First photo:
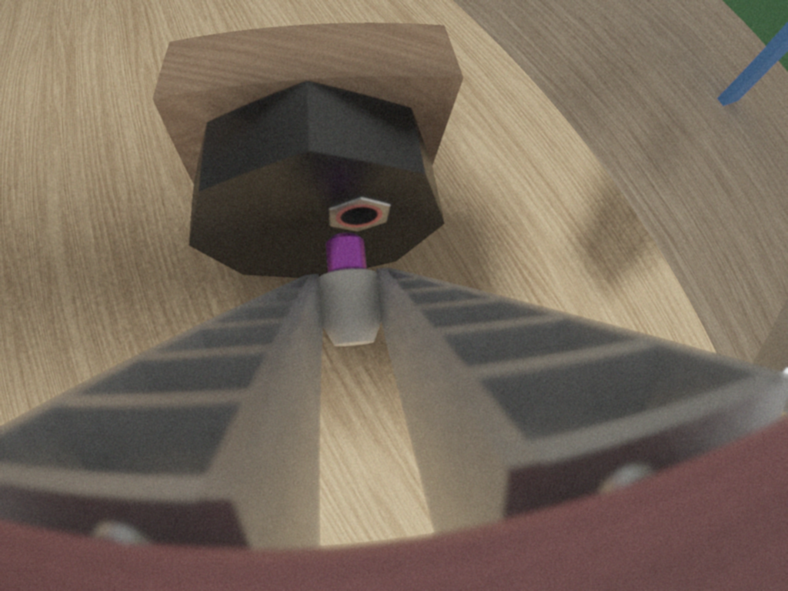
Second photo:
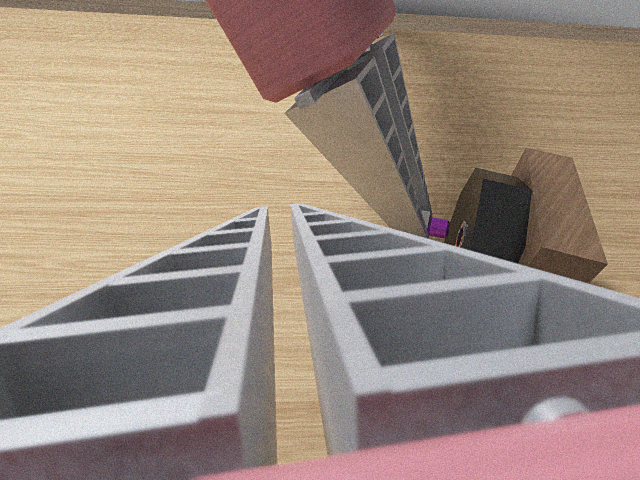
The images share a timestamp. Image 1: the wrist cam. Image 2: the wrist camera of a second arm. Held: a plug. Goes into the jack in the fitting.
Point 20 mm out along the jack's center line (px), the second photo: x=429, y=228
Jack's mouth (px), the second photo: x=459, y=237
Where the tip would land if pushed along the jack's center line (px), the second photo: x=459, y=232
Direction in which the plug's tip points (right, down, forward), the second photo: [0.94, 0.18, -0.28]

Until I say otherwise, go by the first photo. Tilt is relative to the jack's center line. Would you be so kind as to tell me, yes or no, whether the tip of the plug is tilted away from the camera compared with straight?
No

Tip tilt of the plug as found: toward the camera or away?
As found, the tip is tilted 7° toward the camera.
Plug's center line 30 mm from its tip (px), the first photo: x=352, y=324
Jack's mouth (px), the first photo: x=359, y=216
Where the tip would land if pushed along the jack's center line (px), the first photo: x=342, y=218
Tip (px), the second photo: x=448, y=229
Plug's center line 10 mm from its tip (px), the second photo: x=433, y=226
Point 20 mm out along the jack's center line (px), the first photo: x=365, y=269
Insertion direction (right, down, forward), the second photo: [0.95, 0.26, -0.19]
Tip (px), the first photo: x=344, y=237

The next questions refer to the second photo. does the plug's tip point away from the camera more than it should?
no
